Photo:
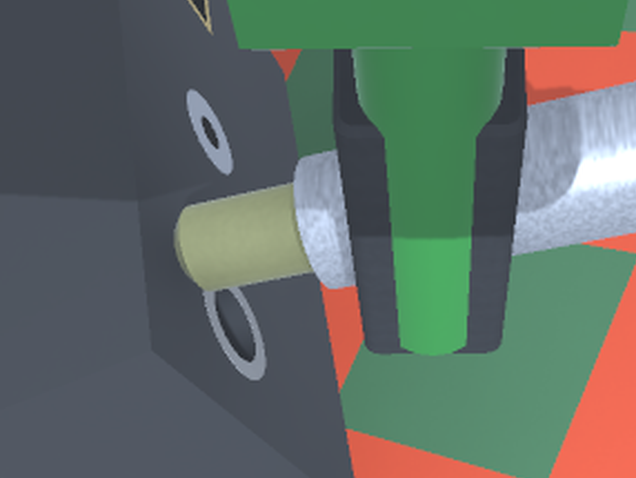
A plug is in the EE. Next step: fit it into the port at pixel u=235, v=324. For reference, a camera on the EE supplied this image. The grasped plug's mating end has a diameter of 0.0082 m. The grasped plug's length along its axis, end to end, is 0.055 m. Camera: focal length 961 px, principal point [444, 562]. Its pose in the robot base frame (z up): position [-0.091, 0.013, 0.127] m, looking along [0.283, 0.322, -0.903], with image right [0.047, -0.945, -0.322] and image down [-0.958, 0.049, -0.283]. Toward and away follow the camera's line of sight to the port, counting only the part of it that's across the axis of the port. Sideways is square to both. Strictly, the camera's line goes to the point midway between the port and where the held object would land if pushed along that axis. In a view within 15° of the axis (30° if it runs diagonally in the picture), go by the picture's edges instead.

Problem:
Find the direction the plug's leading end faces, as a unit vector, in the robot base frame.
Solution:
[-0.07, 1.00, 0.04]

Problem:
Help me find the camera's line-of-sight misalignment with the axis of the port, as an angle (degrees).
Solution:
69

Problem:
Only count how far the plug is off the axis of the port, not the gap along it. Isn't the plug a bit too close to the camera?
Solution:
Yes

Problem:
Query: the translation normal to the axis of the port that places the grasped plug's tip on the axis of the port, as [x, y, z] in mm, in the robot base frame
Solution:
[-0.9, -0.2, -11.5]

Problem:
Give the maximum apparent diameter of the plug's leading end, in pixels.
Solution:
62

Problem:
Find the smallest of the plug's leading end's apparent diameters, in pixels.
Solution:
26

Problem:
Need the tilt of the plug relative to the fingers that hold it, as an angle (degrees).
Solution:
73

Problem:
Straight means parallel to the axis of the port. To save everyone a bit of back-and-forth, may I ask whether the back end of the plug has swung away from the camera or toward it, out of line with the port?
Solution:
Toward

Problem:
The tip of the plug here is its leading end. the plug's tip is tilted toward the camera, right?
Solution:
no

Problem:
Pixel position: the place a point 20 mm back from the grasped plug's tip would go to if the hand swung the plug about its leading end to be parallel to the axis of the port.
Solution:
[373, 174]

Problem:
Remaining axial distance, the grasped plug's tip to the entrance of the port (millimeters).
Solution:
1.8 mm

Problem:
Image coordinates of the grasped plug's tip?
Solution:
[189, 251]

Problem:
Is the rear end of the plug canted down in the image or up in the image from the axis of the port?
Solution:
down

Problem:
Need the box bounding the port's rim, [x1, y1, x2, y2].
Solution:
[214, 285, 255, 361]

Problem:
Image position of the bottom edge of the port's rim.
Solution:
[252, 361]

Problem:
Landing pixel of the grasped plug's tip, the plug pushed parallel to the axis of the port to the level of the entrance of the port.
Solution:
[174, 257]

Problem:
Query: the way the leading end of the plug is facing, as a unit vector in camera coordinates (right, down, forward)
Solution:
[-0.96, 0.10, 0.26]

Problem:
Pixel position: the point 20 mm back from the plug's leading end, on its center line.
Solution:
[380, 212]

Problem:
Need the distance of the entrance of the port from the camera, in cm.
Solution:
11.1 cm

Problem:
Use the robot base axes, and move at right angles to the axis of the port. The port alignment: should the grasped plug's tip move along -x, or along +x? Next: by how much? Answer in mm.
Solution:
0.9 mm -x

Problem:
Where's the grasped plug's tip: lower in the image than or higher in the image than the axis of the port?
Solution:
higher

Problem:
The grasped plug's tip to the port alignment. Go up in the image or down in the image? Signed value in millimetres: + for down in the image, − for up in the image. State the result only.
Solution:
8.3

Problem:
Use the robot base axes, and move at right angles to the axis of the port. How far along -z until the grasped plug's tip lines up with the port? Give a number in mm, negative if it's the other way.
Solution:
11.5

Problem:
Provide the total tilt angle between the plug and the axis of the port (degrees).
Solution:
11
